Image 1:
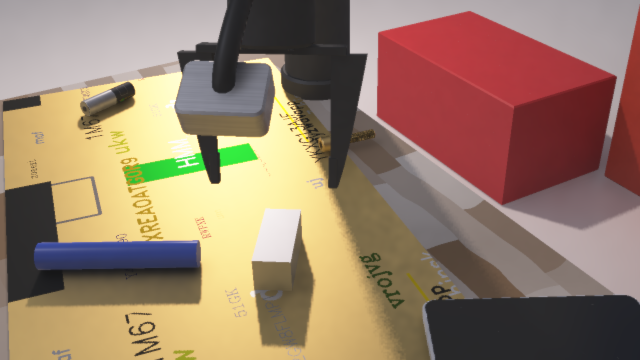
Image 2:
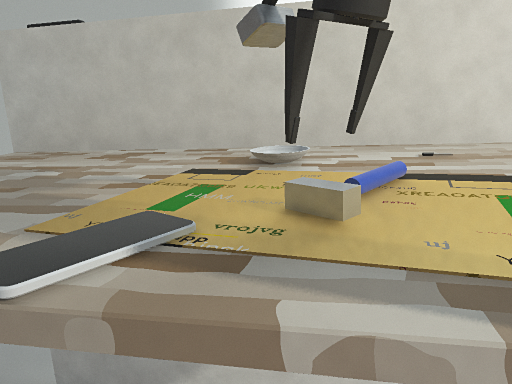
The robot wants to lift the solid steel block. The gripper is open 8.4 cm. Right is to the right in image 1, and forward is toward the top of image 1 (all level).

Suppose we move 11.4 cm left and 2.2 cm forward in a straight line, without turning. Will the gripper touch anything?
No
